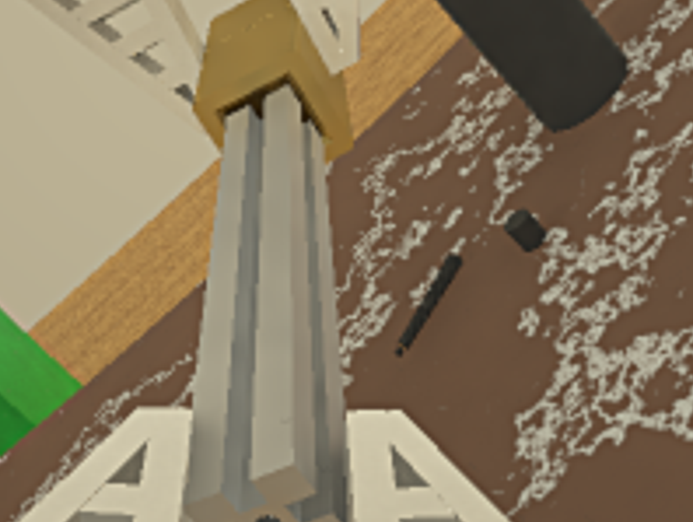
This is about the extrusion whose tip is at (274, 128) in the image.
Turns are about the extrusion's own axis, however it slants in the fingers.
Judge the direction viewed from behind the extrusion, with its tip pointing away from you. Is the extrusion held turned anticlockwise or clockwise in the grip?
Anticlockwise
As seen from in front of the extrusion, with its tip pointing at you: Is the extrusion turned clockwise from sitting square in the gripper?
Yes
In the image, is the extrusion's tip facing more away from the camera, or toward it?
Away
